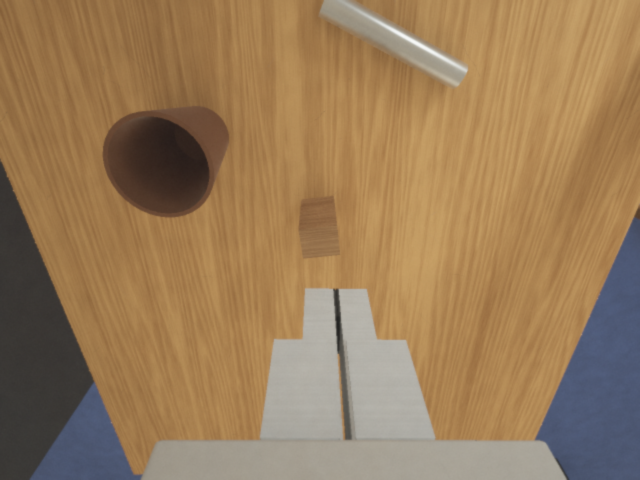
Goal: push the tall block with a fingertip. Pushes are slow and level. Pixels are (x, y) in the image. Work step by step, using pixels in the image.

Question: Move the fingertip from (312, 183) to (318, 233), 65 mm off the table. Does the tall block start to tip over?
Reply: Center of mass: (319, 225)
The push is 65 mm up, and the edge of the base is 16 mm past the center of mass.
Tipping takes table friction over about 0.2, and most tables have more.
Answer: Yes
